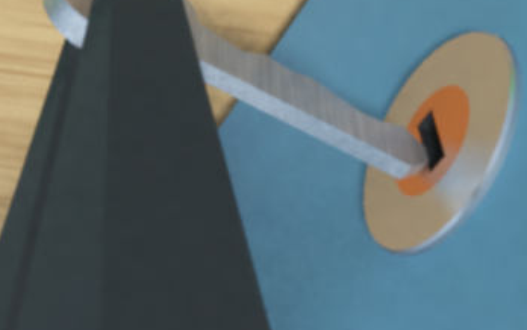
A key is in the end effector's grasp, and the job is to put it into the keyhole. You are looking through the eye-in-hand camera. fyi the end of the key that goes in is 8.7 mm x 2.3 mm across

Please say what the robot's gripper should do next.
Tilt the key's back end 3.3 degrees toward the bottom of the picture, pivoting on its tip. Shift the key 0.28 cm toward the top of the picture. Then slide it straight in.
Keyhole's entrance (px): (431, 140)
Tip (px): (421, 161)
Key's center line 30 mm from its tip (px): (212, 55)
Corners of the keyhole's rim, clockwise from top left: (431, 109), (445, 156), (430, 173), (417, 126)
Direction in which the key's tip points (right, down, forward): [0.88, 0.41, 0.22]
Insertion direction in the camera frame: [0.91, 0.36, 0.23]
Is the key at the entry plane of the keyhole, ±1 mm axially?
Yes
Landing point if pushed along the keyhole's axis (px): (423, 161)
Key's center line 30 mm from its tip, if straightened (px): (207, 69)
